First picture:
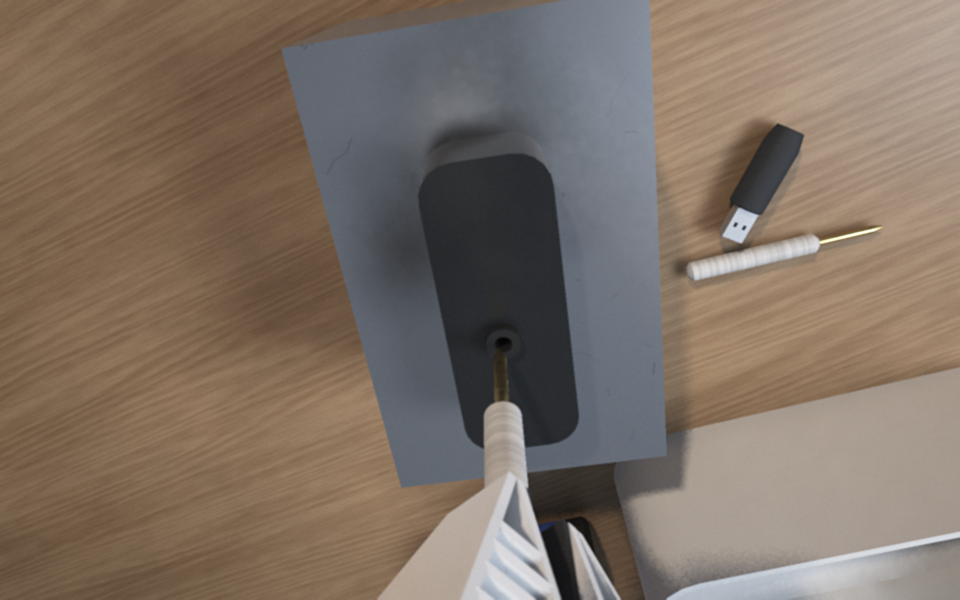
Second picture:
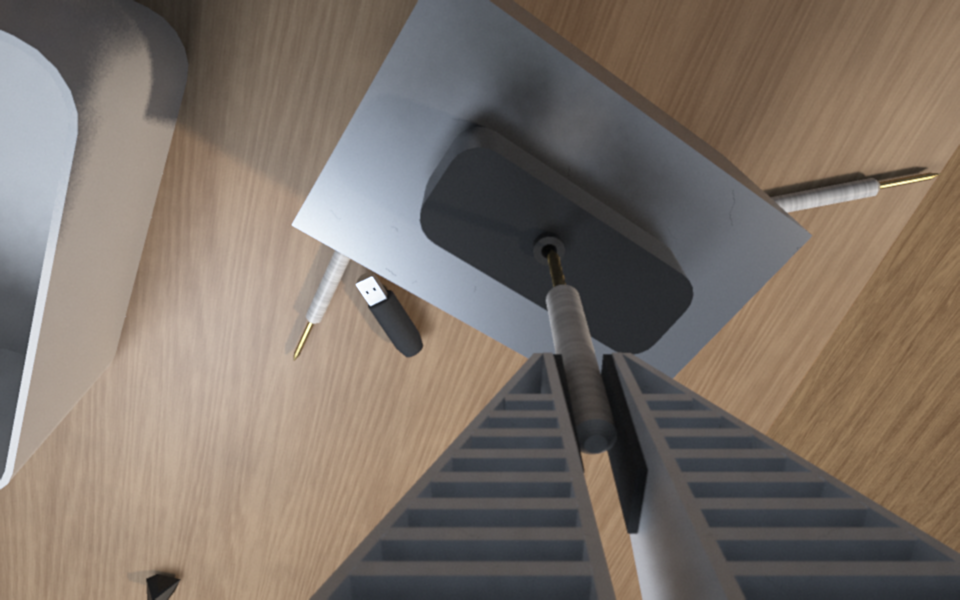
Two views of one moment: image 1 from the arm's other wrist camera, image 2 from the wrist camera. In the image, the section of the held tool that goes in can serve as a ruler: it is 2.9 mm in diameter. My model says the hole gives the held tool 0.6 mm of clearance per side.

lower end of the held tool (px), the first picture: (499, 348)
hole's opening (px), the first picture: (503, 344)
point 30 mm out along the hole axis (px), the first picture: (508, 425)
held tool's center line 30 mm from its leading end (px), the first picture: (503, 430)
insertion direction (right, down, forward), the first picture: [0.00, -0.45, 0.89]
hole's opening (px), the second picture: (549, 251)
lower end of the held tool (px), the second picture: (551, 250)
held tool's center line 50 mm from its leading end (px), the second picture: (577, 361)
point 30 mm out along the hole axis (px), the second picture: (561, 309)
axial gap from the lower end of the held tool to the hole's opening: 1.3 mm
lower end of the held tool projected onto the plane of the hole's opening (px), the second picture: (551, 248)
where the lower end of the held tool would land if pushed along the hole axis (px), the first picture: (499, 345)
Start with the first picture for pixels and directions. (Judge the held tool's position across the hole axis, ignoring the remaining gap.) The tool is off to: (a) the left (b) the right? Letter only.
a
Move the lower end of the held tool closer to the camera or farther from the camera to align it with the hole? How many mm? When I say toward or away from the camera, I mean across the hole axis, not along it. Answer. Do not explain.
closer, 0.2 mm
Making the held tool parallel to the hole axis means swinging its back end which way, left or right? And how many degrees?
0°
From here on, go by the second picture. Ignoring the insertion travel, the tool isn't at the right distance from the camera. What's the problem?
It's too close to the camera.
